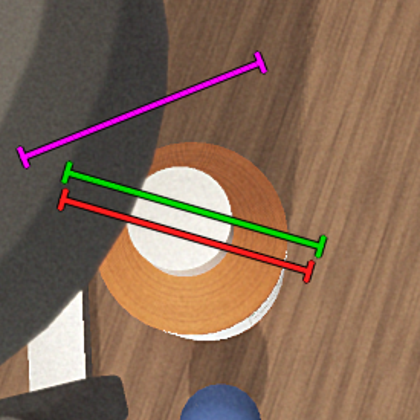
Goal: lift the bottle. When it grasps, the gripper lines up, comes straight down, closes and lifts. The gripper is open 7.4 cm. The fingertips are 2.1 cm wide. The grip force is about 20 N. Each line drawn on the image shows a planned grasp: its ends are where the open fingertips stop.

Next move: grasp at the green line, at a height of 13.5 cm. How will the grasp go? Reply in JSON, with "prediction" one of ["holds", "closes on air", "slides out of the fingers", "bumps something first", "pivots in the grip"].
{"prediction": "holds"}
